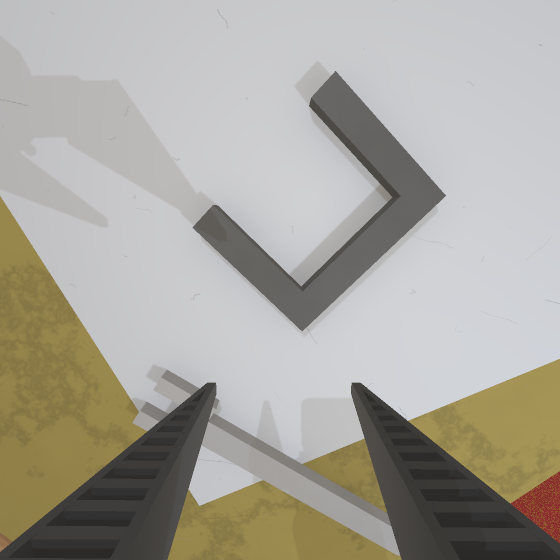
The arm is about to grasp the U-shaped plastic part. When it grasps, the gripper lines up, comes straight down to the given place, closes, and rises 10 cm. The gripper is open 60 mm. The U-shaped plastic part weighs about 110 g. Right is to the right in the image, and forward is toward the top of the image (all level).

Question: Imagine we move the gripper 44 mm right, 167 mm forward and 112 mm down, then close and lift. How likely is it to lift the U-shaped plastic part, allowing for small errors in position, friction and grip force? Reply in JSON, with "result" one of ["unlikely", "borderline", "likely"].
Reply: {"result": "unlikely"}

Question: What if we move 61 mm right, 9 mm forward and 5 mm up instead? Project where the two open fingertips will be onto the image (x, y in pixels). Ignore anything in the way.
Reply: (356, 375) and (499, 375)

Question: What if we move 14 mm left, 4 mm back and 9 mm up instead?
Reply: (180, 406) and (322, 406)
